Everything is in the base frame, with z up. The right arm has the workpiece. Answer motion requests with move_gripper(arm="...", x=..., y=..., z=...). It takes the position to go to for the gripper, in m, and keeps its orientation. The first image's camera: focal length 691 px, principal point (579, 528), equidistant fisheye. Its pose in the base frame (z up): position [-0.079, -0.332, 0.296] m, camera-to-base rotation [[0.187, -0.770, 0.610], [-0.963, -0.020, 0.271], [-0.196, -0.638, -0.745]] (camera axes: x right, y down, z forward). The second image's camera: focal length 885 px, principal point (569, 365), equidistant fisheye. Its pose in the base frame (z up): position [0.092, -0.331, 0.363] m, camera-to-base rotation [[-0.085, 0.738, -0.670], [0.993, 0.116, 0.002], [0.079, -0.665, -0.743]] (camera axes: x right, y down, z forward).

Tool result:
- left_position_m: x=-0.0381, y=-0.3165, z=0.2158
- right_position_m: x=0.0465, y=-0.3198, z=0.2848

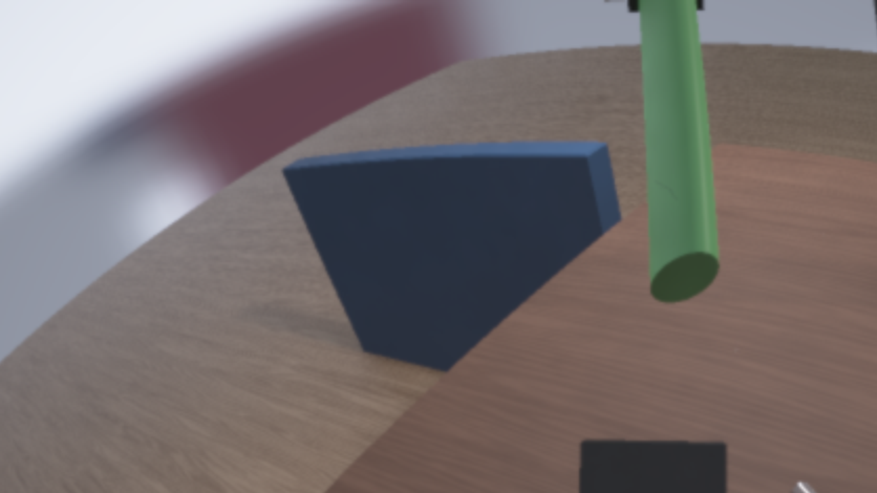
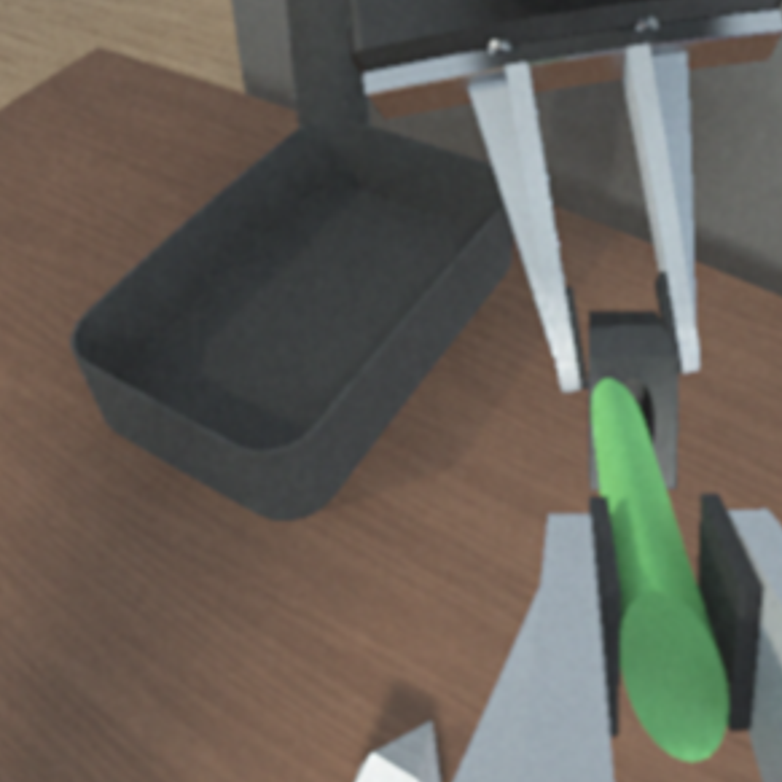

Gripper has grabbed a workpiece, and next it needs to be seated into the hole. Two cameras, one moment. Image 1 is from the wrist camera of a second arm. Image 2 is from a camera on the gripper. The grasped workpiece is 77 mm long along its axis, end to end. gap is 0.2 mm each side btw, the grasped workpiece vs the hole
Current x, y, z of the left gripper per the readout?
x=-0.0381, y=-0.3165, z=0.2158
